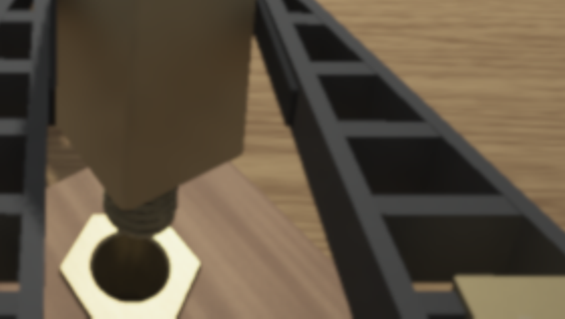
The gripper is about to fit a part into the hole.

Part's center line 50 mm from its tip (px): (151, 11)
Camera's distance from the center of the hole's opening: 20.8 cm
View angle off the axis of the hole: 38 degrees
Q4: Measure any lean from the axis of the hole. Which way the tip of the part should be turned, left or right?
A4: It should be turned to the right.
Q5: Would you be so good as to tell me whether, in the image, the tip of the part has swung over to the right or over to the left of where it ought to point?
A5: It has swung 2° over to the left.
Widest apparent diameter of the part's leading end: 69 px
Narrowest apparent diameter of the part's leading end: 56 px
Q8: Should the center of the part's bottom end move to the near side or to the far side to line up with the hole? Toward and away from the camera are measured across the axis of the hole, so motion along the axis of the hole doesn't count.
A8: Far side
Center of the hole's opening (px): (130, 265)
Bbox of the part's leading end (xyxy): [105, 180, 173, 238]
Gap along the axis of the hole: 0.022 m
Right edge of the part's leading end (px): (173, 210)
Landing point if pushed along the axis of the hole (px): (138, 282)
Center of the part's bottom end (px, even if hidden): (139, 208)
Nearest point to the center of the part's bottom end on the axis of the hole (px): (130, 192)
